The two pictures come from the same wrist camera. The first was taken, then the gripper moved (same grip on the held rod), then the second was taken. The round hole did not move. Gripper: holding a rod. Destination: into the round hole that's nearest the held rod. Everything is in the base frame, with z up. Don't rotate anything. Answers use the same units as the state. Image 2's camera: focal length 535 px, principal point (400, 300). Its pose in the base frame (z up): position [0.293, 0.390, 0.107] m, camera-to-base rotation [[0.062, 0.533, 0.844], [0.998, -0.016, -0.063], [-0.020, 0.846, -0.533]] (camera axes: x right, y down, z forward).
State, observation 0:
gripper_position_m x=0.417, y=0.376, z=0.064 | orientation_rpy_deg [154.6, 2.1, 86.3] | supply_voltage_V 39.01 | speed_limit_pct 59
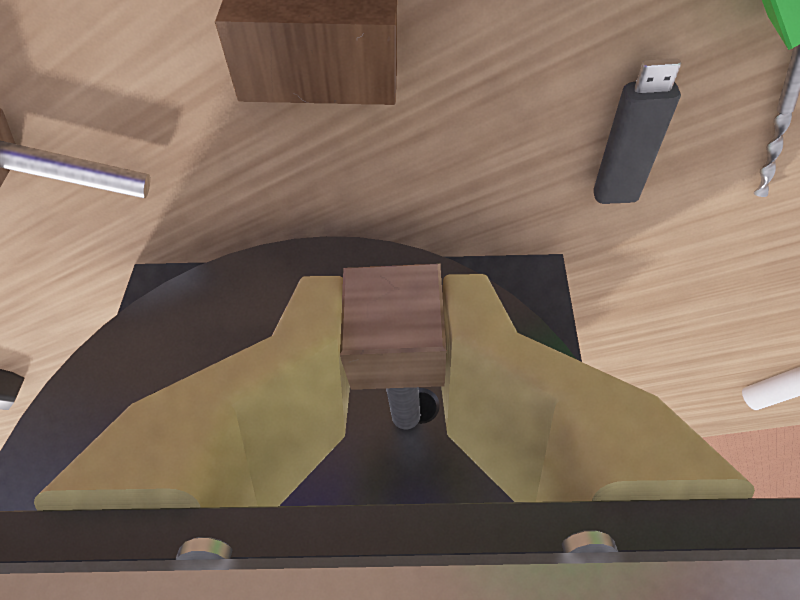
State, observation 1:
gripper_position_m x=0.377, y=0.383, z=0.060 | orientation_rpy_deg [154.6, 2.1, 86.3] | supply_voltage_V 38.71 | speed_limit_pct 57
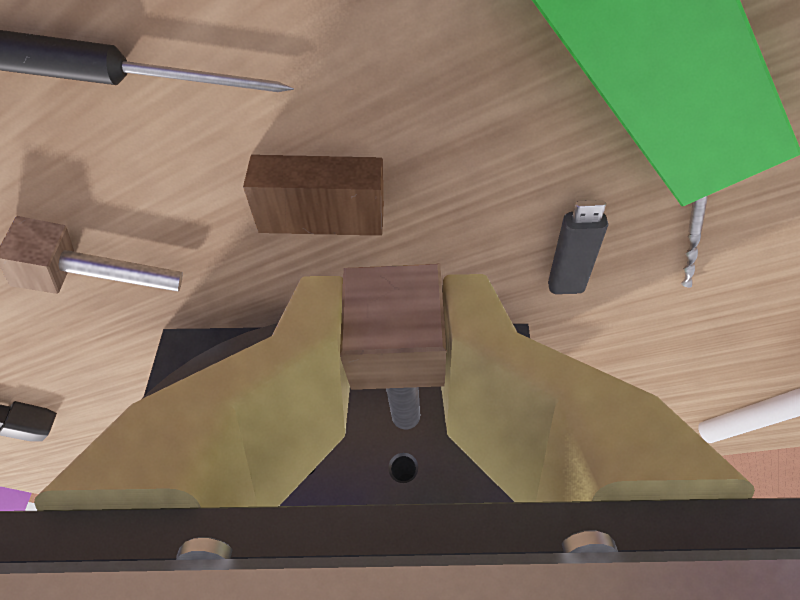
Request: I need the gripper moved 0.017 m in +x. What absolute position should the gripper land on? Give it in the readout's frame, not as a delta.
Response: x=0.394, y=0.383, z=0.060
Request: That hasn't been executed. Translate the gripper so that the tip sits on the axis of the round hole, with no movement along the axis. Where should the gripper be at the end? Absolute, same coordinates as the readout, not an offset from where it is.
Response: x=0.377, y=0.380, z=0.061
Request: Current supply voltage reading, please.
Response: 38.71 V
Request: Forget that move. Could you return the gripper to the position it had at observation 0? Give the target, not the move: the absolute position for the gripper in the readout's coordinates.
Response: x=0.417, y=0.376, z=0.064
